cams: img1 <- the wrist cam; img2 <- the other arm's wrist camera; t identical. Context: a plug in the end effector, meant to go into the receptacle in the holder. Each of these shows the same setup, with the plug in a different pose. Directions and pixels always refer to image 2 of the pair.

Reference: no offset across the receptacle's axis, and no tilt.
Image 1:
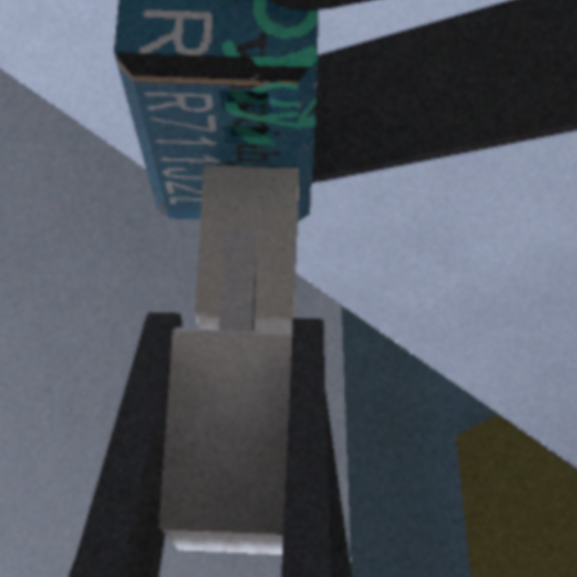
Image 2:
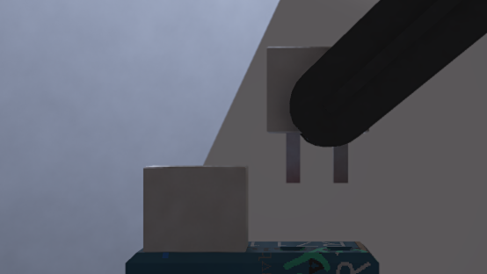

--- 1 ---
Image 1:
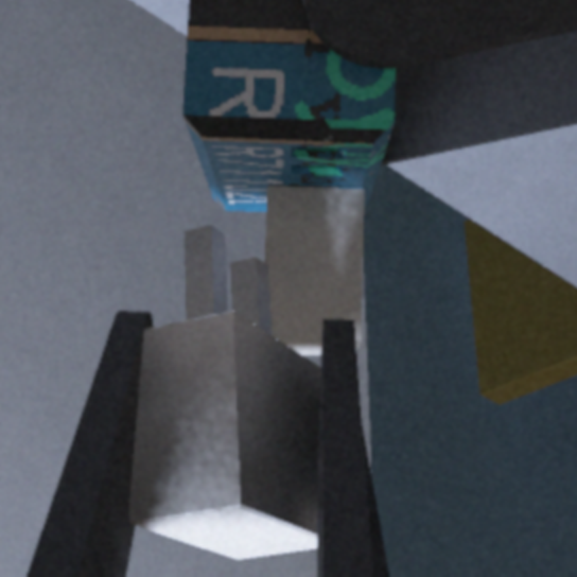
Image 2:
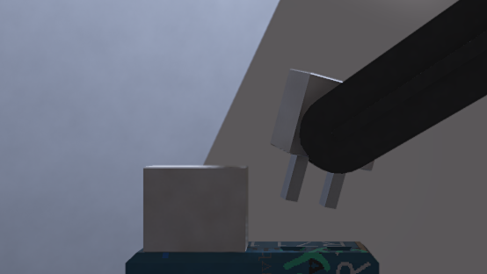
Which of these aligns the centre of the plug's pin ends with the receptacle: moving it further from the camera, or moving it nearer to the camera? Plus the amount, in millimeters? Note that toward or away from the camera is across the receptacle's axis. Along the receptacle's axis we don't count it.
Nearer, 11 mm
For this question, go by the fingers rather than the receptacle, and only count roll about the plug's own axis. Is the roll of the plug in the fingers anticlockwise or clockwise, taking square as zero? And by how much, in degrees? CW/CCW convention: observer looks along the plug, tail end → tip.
Anticlockwise, 25°
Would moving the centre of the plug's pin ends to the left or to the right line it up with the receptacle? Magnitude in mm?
Right, 2 mm
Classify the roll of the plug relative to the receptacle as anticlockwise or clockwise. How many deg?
Anticlockwise, 24°
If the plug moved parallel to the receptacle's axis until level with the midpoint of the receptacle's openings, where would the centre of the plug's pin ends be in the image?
(308, 242)
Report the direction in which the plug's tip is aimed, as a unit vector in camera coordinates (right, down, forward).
[-0.26, 0.96, 0.09]
